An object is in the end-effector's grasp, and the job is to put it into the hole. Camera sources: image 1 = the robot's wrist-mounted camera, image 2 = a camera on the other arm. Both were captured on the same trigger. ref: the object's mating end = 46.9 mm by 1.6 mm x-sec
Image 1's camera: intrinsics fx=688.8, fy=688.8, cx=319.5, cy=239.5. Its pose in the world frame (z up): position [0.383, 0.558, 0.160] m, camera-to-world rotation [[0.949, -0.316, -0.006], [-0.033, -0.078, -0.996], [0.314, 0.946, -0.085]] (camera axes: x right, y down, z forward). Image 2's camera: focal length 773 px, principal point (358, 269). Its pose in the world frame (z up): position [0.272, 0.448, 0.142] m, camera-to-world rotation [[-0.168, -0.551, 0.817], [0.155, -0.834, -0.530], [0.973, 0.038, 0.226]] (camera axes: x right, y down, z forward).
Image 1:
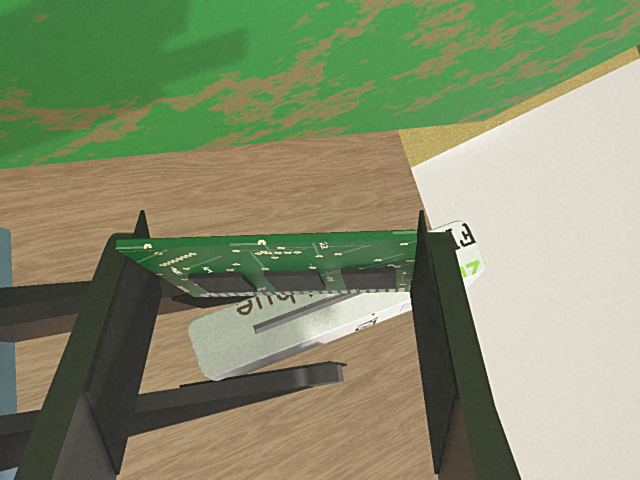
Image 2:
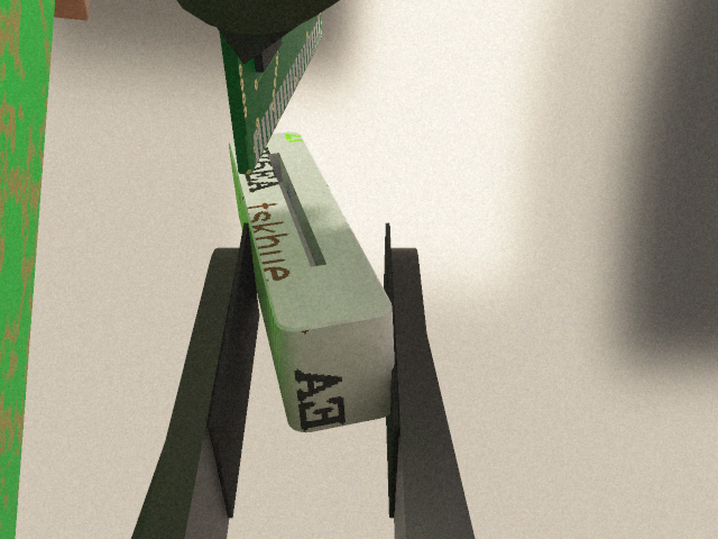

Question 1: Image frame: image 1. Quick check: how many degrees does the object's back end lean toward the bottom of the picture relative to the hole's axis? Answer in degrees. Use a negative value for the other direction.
3

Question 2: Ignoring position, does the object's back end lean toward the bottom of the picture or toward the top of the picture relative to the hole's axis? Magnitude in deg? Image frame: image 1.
3° down

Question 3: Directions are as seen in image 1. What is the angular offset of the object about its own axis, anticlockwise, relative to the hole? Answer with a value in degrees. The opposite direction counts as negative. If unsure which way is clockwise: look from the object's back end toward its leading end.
-21

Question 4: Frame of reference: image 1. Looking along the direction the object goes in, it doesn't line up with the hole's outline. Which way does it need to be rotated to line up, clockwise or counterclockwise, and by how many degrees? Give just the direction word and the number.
counterclockwise 21

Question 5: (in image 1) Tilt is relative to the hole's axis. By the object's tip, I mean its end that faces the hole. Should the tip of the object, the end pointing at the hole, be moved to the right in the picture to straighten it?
No

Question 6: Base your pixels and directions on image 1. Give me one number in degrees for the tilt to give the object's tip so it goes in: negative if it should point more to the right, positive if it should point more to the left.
+6°

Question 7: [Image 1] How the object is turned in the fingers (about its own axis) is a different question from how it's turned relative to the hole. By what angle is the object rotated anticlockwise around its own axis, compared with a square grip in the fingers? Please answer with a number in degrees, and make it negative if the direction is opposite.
0

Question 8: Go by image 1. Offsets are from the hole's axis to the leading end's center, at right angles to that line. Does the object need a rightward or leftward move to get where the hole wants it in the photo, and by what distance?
Rightward, 10 mm

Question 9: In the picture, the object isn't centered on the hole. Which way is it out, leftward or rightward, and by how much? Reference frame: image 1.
Leftward, 10 mm

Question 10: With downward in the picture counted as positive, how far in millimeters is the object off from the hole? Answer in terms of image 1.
+4 mm

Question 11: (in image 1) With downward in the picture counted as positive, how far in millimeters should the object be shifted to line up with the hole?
-4 mm

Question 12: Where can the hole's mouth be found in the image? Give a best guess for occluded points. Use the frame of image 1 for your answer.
(345, 295)

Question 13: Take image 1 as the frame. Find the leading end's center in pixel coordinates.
(301, 291)

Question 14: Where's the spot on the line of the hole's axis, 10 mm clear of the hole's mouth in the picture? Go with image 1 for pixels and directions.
(347, 285)

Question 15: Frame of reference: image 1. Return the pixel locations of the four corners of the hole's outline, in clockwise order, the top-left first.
(252, 325), (431, 257), (435, 265), (255, 334)

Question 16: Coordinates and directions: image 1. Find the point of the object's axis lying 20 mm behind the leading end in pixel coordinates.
(286, 271)

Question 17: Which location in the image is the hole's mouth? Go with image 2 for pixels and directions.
(292, 200)

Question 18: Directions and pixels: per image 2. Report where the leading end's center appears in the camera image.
(287, 95)

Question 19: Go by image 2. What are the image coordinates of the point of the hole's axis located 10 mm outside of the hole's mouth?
(286, 142)

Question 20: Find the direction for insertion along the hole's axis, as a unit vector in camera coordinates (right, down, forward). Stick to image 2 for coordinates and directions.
[0.06, 0.88, 0.48]

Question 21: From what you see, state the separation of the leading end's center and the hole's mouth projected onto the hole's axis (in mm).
21

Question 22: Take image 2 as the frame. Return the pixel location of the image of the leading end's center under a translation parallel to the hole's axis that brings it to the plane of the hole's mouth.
(301, 228)

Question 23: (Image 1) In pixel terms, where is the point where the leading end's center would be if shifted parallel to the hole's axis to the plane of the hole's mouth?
(303, 309)

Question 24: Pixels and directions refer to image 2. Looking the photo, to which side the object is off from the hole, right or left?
Right

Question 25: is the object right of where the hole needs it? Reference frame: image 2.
yes

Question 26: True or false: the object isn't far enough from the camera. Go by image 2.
True

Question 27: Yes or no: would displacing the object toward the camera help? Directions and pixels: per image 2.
No
